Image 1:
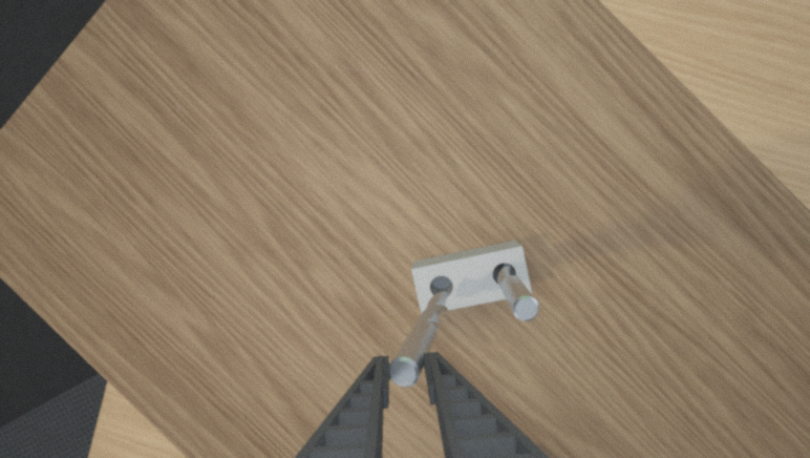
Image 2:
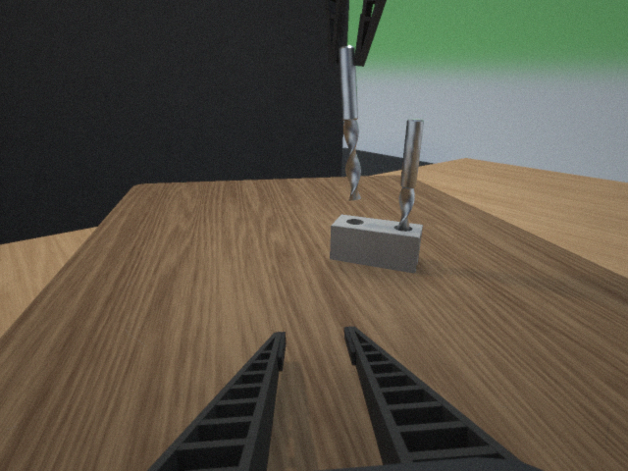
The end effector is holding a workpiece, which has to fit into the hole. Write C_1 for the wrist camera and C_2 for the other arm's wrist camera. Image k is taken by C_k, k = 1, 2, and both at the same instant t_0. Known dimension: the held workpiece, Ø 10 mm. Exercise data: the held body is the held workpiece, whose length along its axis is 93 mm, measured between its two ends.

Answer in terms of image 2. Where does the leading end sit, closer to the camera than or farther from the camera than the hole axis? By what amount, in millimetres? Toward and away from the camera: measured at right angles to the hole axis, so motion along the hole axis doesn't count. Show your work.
Image 2: leading end at [354, 199], hole at [355, 221]
Image 1: leading end at [441, 300], hole at [441, 287]
Let g be the gap along the axis, d the offset away from image 2's camera, and s the offset to the right in image 2
s ≈ -1.1 mm
In image 2 it looks 15.0 mm out along the axis: 0.94 g + 0.33 d = 15.0
In image 1 it looks 6.5 mm out along the axis: 0.21 g - 0.87 d - 0.44 s = 6.5
Solving: g = 16.9 mm, d = -2.8 mm
=> closer, 2.8 mm
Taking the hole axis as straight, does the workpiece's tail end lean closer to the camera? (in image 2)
no
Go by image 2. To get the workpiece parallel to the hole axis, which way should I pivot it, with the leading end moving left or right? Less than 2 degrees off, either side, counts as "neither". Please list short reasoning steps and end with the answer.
Leading end at [354, 199]
50 mm back along its center line: [350, 122]
If it were straight, that would be at [359, 122]
The difference has a component of 9.0 px left
At about 1.6 px/mm, that's 9.0 / 1.6 = 5.6 mm
Its tail end leans asin(5.6 / 50) = 6° that way, so its leading end points right
=> left
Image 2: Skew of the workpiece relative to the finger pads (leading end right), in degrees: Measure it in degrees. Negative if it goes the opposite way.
+13
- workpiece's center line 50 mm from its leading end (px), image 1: [425, 331]
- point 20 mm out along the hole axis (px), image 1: [441, 295]
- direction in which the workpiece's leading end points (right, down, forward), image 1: [0.20, -0.10, 0.97]
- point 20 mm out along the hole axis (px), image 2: [356, 193]
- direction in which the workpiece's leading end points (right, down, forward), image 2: [0.09, 0.95, 0.31]
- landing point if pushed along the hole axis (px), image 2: [353, 222]
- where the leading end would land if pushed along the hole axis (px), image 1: [441, 292]
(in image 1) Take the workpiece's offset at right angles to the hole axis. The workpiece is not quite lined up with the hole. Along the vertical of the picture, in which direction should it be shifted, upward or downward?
Upward
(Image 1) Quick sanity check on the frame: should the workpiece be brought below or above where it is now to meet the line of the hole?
Above
